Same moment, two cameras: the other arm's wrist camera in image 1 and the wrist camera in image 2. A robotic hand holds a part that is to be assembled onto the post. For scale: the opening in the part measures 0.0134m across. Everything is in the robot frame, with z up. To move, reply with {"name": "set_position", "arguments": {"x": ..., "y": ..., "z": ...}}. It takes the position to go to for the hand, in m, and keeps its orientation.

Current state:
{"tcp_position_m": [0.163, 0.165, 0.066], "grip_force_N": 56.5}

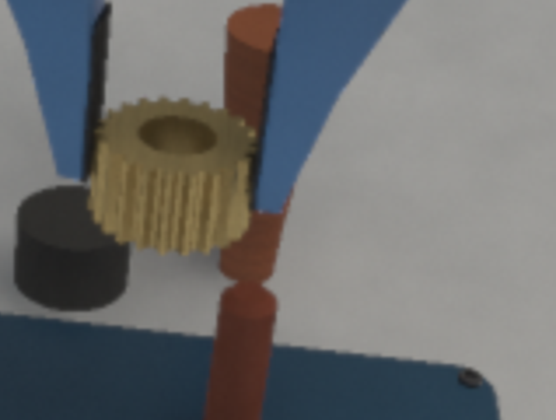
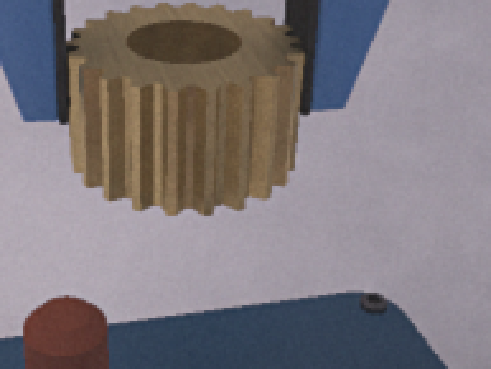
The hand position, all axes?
[0.163, 0.165, 0.066]
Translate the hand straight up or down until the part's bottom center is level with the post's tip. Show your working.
Now at [0.163, 0.165, 0.066]
Move by [0.000, 0.000, -0.018]
x: 0.163 + 0.000 = 0.163
y: 0.165 + 0.000 = 0.165
z: 0.066 - 0.018 = 0.048
Answer: {"name": "set_position", "arguments": {"x": 0.163, "y": 0.165, "z": 0.048}}
